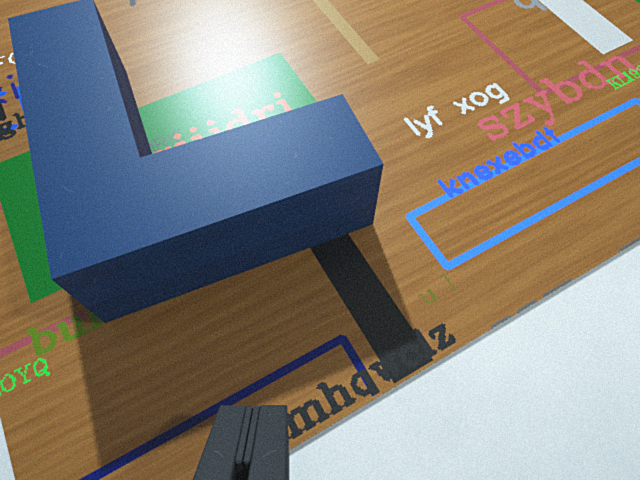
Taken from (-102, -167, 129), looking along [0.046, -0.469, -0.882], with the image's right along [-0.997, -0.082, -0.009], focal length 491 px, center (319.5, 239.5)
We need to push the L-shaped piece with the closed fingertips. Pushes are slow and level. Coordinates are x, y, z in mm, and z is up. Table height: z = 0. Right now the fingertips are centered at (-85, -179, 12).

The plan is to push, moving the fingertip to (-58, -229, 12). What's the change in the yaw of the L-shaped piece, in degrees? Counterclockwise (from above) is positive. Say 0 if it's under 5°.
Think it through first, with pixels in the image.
The push goes from (255, 433) to (181, 231).
In the image, it goes mostly up.
The center of mass is at (159, 165). Projected to the push's height, it's at (162, 171).
The push's line passes through the center of mass.
Pushing up, through the center of mass, slides it with almost no turn.
Answer: 0
